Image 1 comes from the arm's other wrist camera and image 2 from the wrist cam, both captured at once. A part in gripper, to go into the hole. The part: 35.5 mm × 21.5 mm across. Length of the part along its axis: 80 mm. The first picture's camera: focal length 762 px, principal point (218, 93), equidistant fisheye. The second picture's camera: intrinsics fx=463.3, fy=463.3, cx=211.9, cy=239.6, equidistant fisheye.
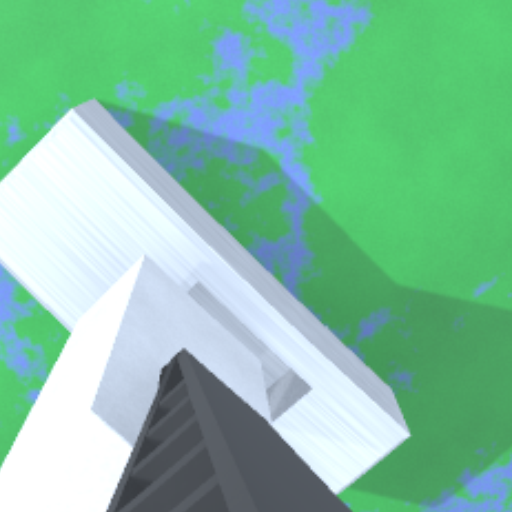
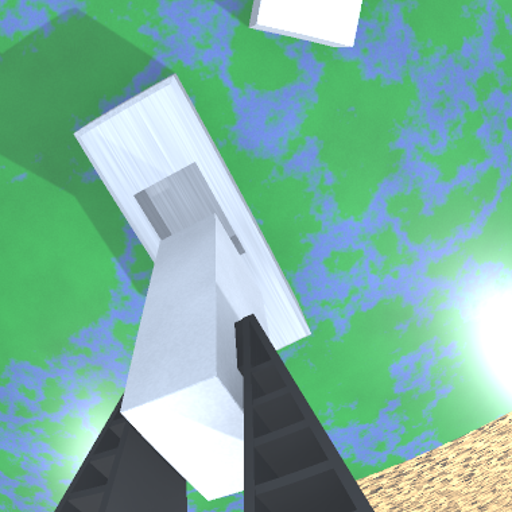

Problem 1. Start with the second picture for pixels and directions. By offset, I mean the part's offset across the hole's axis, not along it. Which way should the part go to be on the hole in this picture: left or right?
left
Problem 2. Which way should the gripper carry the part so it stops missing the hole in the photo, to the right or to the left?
It should carry it to the left.
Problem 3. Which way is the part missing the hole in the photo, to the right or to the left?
It's missing it to the right.
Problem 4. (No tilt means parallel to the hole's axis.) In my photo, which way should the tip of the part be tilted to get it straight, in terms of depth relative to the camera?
Away from the camera
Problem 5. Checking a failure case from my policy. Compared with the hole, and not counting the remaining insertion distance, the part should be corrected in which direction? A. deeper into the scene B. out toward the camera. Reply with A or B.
B
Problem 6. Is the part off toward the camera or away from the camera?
away from the camera
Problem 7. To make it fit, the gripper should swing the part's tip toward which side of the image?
Left
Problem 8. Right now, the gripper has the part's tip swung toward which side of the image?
Right
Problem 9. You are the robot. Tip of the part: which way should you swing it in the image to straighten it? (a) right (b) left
b
